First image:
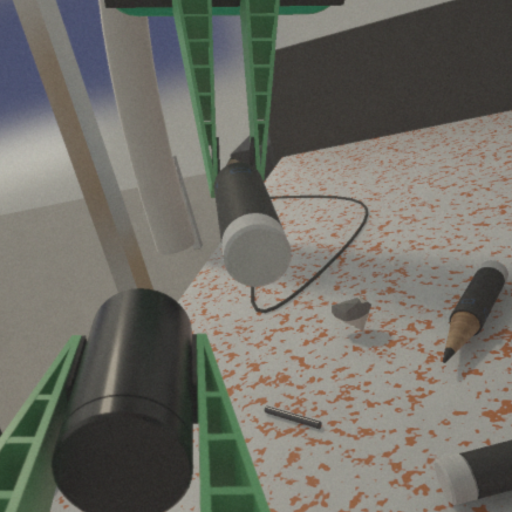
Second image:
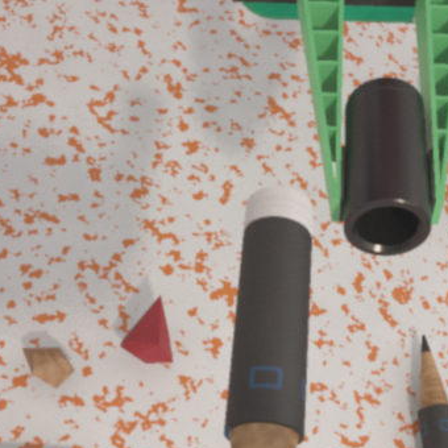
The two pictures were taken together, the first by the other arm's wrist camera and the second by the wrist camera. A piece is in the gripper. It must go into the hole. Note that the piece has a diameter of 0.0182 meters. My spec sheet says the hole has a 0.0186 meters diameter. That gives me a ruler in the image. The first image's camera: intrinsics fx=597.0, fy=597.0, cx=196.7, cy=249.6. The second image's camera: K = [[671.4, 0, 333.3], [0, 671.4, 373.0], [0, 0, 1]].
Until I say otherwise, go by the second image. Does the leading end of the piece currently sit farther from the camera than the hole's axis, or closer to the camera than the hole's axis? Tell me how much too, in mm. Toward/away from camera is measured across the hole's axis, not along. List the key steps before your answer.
The second image: leading end at (279, 207), hole at (387, 230)
The first image: leading end at (257, 257), hole at (142, 332)
Let g be the gap along the axis, d the offset away from the second image's camera, and s the offset to the right in the second image
s ≈ -30.6 mm
In the second image it looks -7.2 mm out along the axis: 0.78 g + 0.63 d + 0.06 s = -7.2
In the first image it looks 23.3 mm out along the axis: 0.51 g - 0.85 d - 0.13 s = 23.3
Solving: g = 7.7 mm, d = -18.1 mm
Answer: closer, 18.1 mm

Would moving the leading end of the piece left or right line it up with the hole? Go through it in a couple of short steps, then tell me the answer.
Leading end at (279, 207), hole at (387, 230)
Gap along the axis ≈ 7.6 mm
Pushed straight in, it lands at (281, 185)
Its miss has a component of 106.6 px left
Scale that way ≈ 3.49 px/mm
Offset = 106.6 / 3.49 = 30.5 mm
Answer: right
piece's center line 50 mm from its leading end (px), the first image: (242, 199)
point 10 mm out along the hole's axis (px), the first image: (144, 314)
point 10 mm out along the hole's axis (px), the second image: (388, 257)
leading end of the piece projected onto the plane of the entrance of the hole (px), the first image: (260, 269)
